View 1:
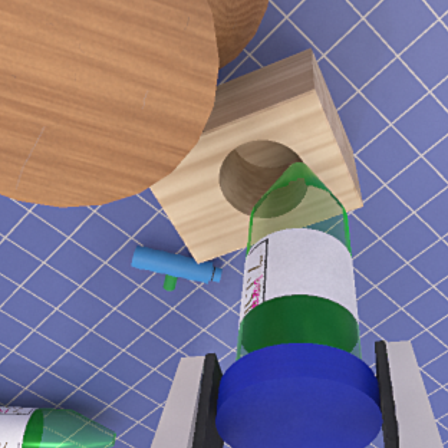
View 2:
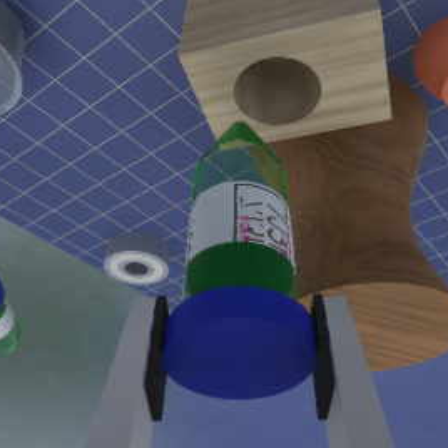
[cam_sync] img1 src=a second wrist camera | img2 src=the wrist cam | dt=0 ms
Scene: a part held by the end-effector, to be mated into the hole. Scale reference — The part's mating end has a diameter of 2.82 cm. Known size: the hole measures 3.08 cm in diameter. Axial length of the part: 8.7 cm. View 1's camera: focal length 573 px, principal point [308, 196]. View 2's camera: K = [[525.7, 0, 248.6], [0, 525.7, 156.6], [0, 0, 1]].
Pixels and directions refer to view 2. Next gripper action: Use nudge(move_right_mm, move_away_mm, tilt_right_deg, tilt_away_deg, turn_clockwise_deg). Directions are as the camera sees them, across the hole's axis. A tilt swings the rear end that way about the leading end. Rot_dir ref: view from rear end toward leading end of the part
nudge(13.2, -7.5, -1, 8, 0)
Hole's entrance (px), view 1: [263, 180]
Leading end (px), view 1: [298, 171]
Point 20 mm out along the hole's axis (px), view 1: [260, 211]
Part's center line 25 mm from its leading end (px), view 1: [298, 222]
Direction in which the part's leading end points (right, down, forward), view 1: [-0.01, -0.63, 0.78]
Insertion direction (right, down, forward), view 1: [-0.02, -0.51, 0.86]
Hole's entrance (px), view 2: [277, 93]
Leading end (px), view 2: [239, 129]
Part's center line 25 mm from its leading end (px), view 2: [239, 176]
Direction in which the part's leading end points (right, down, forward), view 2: [-0.01, -0.63, 0.78]
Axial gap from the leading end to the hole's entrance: 10.3 mm
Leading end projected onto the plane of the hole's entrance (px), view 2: [240, 109]
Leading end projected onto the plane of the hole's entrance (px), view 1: [298, 156]
